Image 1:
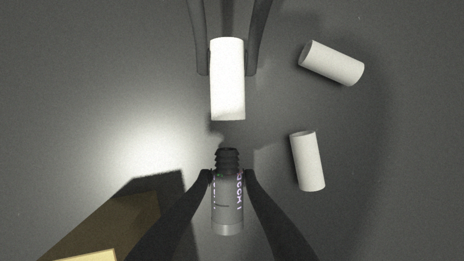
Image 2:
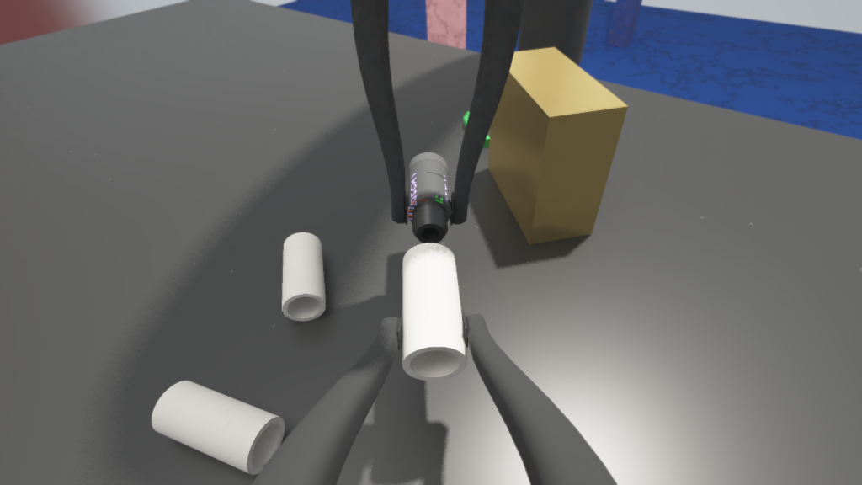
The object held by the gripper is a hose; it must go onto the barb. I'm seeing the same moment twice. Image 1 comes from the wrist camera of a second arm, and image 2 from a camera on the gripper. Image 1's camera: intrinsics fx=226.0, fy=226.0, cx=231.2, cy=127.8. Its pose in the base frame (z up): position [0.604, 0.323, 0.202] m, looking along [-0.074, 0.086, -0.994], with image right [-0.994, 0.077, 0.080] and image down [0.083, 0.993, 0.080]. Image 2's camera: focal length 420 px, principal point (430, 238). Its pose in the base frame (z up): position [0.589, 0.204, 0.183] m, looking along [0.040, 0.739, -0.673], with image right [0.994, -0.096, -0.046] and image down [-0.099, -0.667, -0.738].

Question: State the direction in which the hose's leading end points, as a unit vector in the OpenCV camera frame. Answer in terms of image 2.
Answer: [-0.04, -0.68, 0.73]

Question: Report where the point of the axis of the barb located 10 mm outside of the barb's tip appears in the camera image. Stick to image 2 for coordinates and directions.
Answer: (430, 249)

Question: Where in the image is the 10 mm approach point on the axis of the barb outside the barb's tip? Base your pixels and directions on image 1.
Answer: (226, 134)

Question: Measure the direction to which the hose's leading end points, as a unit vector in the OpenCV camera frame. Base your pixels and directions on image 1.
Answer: [0.03, 1.00, 0.07]

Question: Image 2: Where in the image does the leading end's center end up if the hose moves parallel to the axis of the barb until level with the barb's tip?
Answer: (428, 230)

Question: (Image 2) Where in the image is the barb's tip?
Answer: (430, 234)

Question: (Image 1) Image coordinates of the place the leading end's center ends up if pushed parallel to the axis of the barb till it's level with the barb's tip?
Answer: (228, 149)

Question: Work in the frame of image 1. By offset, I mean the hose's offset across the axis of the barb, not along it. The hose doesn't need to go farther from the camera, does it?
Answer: Yes, it does.

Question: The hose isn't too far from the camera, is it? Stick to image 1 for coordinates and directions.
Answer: No, it isn't.

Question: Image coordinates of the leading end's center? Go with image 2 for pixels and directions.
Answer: (428, 261)

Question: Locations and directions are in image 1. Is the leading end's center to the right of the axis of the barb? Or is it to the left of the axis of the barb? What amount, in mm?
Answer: 1.1 mm right

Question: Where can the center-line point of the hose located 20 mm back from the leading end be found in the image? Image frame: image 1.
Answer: (227, 88)

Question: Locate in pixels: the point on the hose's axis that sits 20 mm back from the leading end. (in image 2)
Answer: (431, 298)

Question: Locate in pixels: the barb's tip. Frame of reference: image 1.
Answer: (226, 149)

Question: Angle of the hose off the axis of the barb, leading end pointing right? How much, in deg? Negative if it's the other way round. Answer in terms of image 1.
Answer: 1

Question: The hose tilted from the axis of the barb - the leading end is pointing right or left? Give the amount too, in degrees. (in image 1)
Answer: 1° right

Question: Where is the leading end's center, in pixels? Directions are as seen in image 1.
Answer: (228, 119)

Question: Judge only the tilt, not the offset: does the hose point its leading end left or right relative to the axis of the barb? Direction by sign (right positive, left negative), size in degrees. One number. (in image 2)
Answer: -1
